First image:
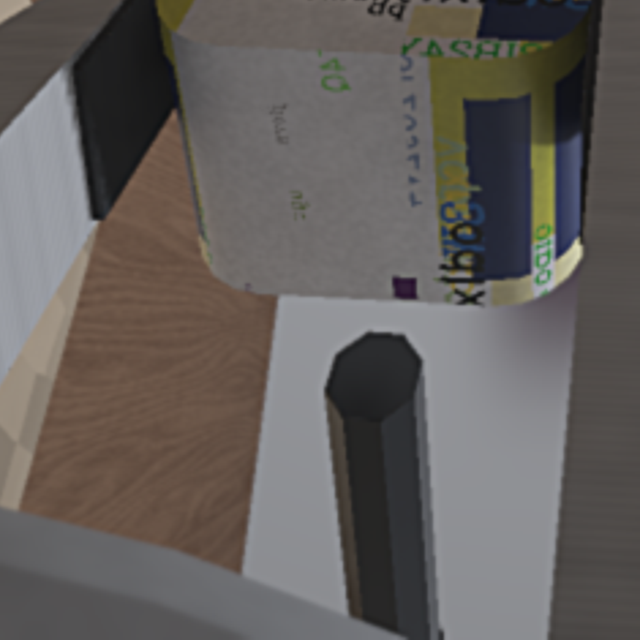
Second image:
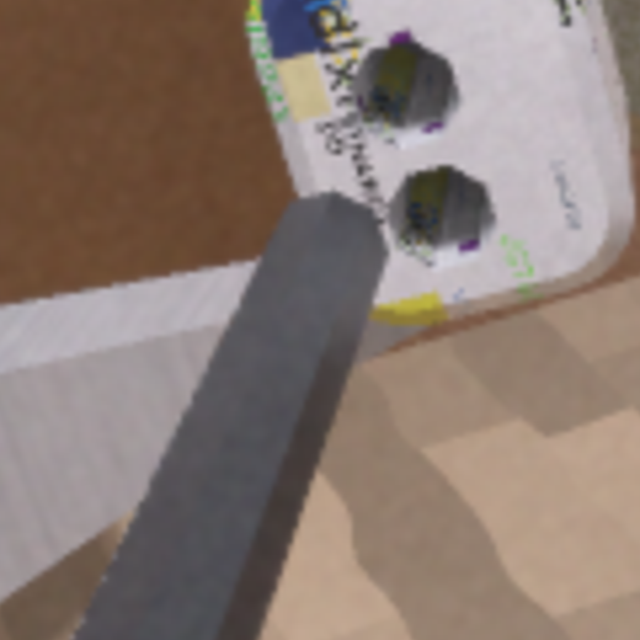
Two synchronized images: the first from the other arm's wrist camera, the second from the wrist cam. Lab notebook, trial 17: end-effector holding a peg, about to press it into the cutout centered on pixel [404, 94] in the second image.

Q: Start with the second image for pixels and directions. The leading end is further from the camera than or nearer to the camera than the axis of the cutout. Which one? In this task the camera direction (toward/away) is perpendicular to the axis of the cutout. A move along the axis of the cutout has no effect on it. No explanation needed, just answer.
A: Further

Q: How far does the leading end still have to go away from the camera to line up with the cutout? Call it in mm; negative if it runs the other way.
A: -9

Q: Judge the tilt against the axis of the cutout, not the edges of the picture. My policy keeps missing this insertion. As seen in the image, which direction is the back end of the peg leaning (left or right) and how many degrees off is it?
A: Left, 2 degrees

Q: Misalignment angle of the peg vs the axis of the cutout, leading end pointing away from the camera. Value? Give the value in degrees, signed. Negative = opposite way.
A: -1
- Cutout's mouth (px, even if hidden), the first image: [444, 203]
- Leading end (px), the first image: [374, 373]
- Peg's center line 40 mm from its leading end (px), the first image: [394, 617]
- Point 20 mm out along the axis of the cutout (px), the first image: [451, 336]
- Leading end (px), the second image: [330, 245]
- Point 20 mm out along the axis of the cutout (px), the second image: [384, 167]
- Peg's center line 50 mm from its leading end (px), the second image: [203, 549]
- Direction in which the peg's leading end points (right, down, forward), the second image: [0.06, -0.32, 0.94]
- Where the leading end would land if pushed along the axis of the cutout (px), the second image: [350, 181]
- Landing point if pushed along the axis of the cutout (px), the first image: [363, 262]
